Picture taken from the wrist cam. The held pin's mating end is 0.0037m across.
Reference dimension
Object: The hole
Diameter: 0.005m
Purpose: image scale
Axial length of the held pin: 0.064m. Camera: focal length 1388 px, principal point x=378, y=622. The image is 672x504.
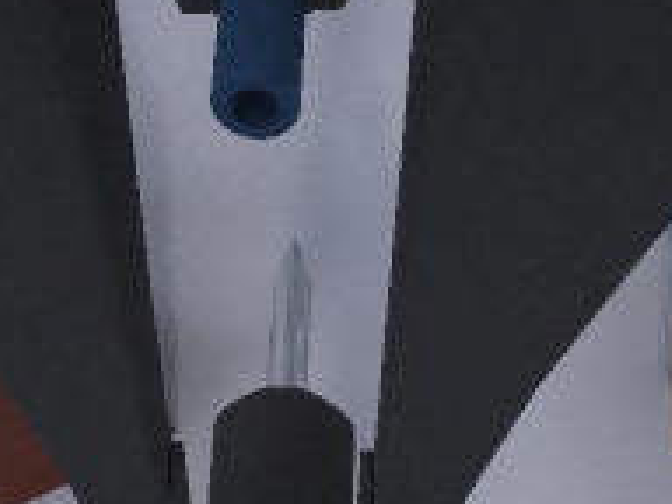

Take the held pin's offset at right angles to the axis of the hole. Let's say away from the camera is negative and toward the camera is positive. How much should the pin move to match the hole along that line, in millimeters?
+1 mm
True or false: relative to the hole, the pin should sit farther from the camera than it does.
False
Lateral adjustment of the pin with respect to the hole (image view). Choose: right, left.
Left
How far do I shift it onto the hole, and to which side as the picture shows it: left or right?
5 mm to the left
